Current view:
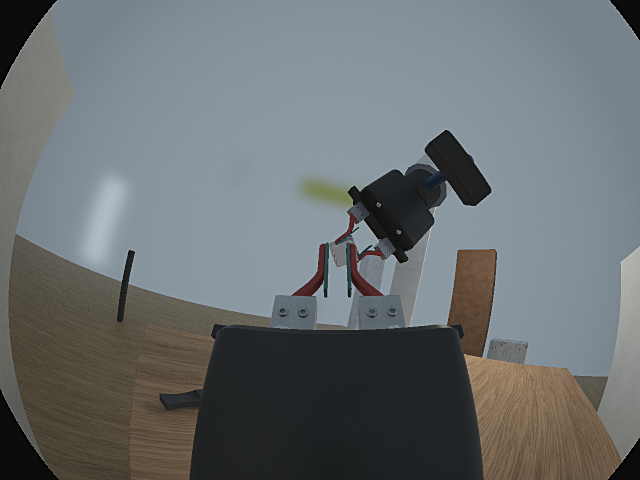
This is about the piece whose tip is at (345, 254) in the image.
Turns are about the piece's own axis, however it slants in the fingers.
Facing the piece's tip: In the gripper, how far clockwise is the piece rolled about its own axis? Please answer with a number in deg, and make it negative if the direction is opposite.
16

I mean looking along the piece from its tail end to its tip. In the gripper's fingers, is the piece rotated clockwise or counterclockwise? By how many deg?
Counterclockwise, 16 degrees

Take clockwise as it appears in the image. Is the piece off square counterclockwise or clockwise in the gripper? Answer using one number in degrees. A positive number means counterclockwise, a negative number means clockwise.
-16
